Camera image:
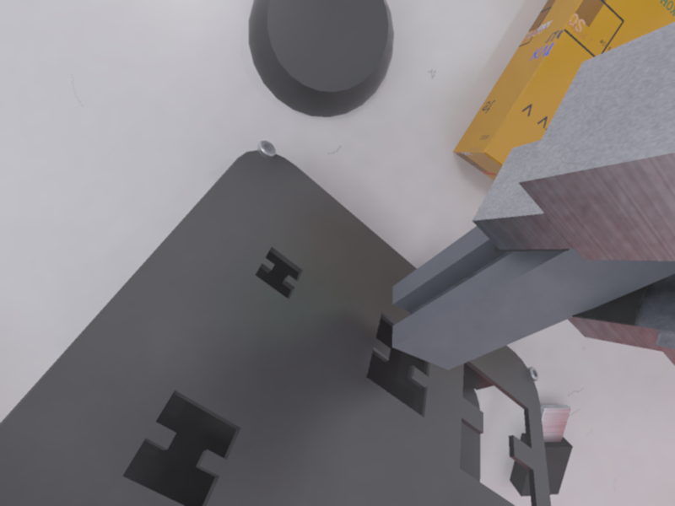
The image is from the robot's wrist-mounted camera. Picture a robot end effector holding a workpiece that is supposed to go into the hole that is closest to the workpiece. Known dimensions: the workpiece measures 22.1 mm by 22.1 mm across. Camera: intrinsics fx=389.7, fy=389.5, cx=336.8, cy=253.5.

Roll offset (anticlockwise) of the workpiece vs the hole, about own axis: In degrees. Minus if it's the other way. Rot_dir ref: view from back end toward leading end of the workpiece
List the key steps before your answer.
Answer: Across its leading end, its midline runs from (416, 303) to (418, 356)
Matched to the hole, that would run from (420, 305) to (413, 354)
So it's rolled about 11° anticlockwise
=> 11
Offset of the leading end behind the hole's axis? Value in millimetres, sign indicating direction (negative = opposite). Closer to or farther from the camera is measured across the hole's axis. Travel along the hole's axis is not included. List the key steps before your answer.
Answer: Leading end at (417, 328), hole at (402, 362)
Gap along the axis ≈ 12.7 mm
Pushed straight in, it lands at (390, 340)
Its miss has a component of 2.6 px toward the viewer
Scale that way ≈ 1.88 px/mm
Offset = 2.6 / 1.88 = 1.4 mm
=> -1.4
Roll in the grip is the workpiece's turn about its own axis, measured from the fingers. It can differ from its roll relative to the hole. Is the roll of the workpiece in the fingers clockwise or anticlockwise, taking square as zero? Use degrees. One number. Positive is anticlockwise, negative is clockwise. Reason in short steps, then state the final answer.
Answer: Across its leading end, its midline runs from (416, 303) to (418, 356)
Square in the fingers, that would run from (419, 304) to (414, 354)
So it's rolled about 8° anticlockwise
=> 8
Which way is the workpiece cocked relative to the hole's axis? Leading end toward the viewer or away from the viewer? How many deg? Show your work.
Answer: Leading end at (417, 328)
30 mm back along its center line: (490, 286)
If it were straight, that would be at (498, 293)
The difference has a component of 3.5 px toward the viewer
At about 1.61 px/mm, that's 3.5 / 1.61 = 2.2 mm
Its back end leans asin(2.2 / 30) = 4° that way, so its leading end points away from the viewer
=> Away, 4°
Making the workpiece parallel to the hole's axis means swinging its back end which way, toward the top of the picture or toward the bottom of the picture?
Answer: Down
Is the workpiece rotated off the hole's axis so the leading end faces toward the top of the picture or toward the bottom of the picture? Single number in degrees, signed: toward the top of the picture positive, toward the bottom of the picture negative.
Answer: -4
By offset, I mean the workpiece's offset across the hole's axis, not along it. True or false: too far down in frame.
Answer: False
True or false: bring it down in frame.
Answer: True
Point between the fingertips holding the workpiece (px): (543, 248)
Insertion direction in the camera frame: [-0.61, 0.45, 0.65]
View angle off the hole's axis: 50°
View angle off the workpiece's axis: 50°
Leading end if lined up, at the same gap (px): (430, 352)
